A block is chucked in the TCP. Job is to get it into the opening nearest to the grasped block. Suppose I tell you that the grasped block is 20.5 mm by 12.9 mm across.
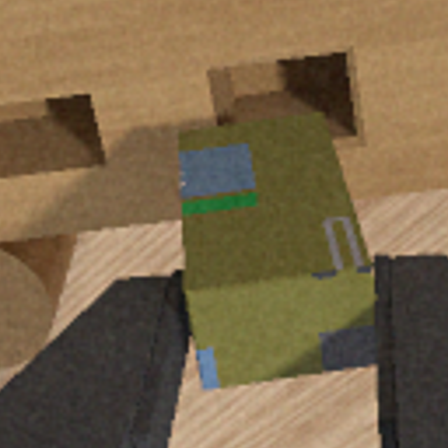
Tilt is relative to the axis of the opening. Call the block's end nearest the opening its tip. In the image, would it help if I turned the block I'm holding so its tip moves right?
Yes
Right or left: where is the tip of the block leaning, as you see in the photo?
left
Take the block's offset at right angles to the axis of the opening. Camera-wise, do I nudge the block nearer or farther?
nearer
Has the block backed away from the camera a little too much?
Yes
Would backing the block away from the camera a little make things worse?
Yes
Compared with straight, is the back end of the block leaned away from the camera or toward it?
Toward the camera
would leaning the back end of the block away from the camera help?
yes
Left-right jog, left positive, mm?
-2.6 mm
